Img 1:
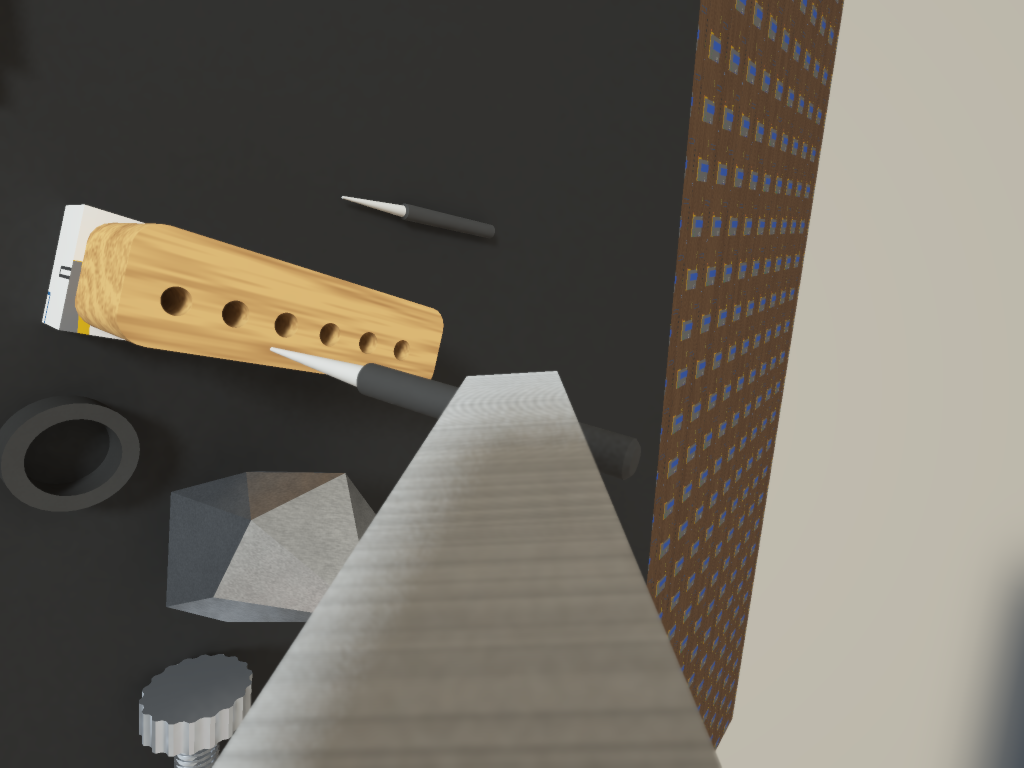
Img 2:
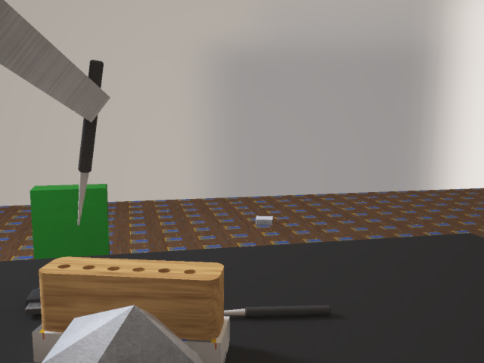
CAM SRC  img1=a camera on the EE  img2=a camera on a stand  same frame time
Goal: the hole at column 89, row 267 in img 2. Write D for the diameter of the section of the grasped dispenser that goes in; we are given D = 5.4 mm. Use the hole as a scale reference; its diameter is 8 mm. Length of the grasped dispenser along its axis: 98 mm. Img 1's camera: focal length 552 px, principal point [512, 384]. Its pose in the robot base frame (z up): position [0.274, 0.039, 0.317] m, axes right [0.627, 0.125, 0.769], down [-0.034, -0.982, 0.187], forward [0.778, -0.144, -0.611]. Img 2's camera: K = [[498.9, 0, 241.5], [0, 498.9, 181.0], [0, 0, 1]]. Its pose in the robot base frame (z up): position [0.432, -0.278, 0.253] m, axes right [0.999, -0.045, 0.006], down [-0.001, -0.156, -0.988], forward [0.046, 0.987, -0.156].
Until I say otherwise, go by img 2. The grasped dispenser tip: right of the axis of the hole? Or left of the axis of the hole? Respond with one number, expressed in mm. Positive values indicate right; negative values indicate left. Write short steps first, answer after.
Tip at [78, 225], hole at [89, 267]
Gap along the axis ≈ 28.7 mm
Pushed straight in, it lands at [80, 270]
Its miss has a component of 8.7 px left
Scale that way ≈ 1.7 px/mm
Offset = 8.7 / 1.7 = 5.1 mm
Answer: -5.1

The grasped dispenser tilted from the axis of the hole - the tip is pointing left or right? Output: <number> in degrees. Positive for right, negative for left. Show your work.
Tip at [78, 225]
50 mm back along its center line: [87, 144]
If it were straight, that would be at [74, 142]
The difference has a component of 12.9 px right
At about 1.79 px/mm, that's 12.9 / 1.79 = 7.2 mm
Its back end leans asin(7.2 / 50) = 8° that way, so its tip points left
Answer: -8

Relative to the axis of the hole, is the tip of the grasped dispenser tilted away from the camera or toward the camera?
Away

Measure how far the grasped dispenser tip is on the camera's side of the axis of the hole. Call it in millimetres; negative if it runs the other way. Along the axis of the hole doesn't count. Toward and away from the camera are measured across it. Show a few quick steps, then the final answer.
Img 2: tip at [78, 225], hole at [89, 267]
Img 1: tip at [271, 349], hole at [236, 314]
Let g be the gap along the axis, d the offset away from img 2's camera, and s the offset to the right in img 2
s ≈ -5.1 mm
In img 2 it looks 25.7 mm out along the axis: 0.95 g + 0.31 d = 25.7
In img 1 it looks 6.6 mm across the axis (down is positive): -0.9 d - 0.43 s = 6.6
Solving: g = 28.7 mm, d = -4.9 mm
Answer: 4.9
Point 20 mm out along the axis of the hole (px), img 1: [270, 322]
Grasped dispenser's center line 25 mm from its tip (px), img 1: [340, 370]
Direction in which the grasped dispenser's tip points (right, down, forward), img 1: [-0.85, -0.23, 0.47]
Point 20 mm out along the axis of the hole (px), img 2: [87, 236]
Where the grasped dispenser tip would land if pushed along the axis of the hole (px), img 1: [222, 334]

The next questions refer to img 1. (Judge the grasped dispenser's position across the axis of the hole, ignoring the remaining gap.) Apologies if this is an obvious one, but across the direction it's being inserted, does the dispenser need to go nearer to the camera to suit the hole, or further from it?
further

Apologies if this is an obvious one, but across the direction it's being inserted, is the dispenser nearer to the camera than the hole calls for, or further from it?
nearer
